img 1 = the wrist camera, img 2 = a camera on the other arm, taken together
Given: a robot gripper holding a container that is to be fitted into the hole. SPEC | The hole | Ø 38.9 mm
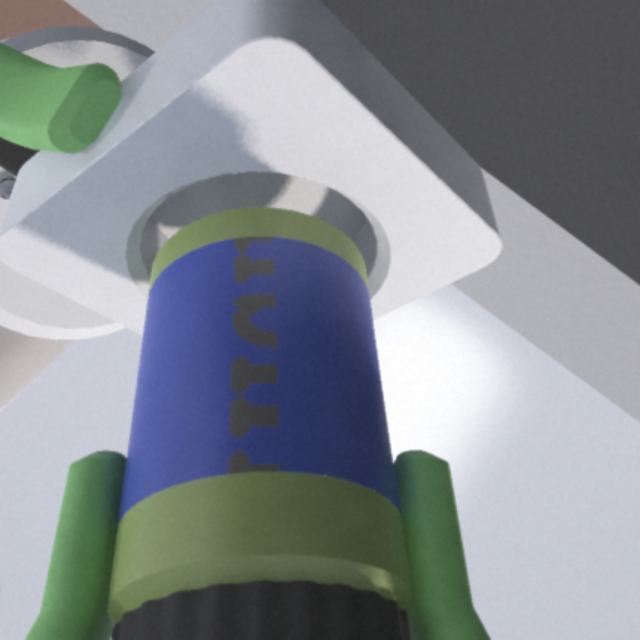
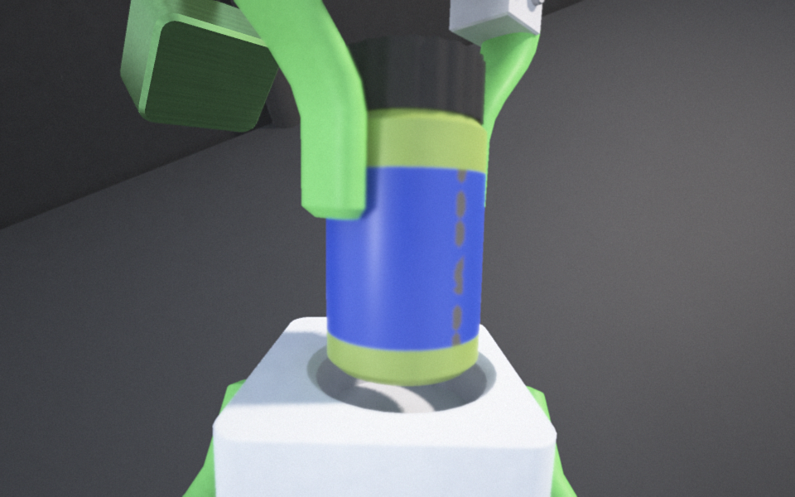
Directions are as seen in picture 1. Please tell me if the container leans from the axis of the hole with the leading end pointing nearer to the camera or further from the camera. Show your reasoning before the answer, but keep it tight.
Leading end at (259, 273)
50 mm back along its center line: (262, 614)
If it were straight, that would be at (252, 619)
The difference has a component of 4.6 px nearer to the camera
At about 2.36 px/mm, that's 4.6 / 2.36 = 1.9 mm
Its back end leans asin(1.9 / 50) = 2° that way, so its leading end points further from the camera
Answer: further

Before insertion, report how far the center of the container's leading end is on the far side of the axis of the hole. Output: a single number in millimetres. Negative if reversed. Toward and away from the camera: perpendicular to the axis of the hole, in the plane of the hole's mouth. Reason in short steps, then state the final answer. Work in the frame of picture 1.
Picture 1: leading end at (259, 273), hole at (259, 265)
Picture 2: leading end at (402, 357), hole at (401, 363)
Let g be the gap along the axis, d the offset away from picture 1's camera, and s the offset to the right in picture 1
s ≈ 0.0 mm
In picture 1 it looks 1.2 mm out along the axis: 0.78 g + 0.62 d = 1.2
In picture 2 it looks 1.3 mm out along the axis: 0.91 g - 0.27 d + 0.3 s = 1.3
Solving: g = 1.5 mm, d = 0.1 mm
Answer: +0.1

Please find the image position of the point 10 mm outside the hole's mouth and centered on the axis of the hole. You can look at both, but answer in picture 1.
(258, 316)

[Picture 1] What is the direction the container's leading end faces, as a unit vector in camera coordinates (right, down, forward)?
[-0.05, -0.71, 0.71]

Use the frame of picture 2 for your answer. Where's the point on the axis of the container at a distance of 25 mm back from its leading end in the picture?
(404, 249)

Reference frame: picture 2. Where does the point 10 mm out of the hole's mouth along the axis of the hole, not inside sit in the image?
(402, 321)

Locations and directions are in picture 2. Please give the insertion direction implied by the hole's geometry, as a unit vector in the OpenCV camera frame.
[-0.03, 0.99, 0.16]

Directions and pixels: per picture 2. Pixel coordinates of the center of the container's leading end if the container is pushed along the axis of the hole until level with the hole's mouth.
(401, 363)

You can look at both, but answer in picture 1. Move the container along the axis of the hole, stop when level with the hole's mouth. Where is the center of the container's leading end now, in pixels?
(259, 266)

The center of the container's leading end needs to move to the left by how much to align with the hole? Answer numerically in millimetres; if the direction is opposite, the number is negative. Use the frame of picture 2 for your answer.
+0.1

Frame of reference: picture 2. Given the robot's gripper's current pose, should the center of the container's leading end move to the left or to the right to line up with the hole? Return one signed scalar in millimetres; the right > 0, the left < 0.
-0.1
